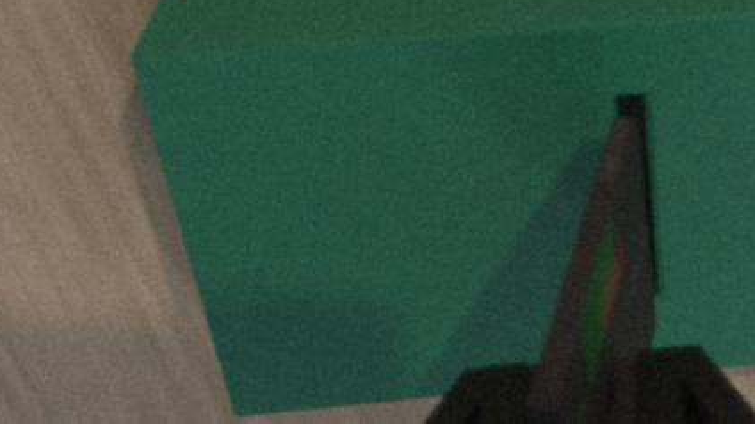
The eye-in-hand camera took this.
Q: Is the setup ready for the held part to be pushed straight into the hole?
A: No. Tilt the held part's tail end 11° right, pivoting on its leading end. Shift the held part 0.0028 m away from the camera. Then slide it straight in.
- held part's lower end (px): [636, 224]
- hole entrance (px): [637, 204]
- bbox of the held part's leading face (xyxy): [614, 116, 657, 322]
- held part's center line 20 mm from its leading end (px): [592, 396]
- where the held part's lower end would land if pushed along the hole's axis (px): [634, 181]
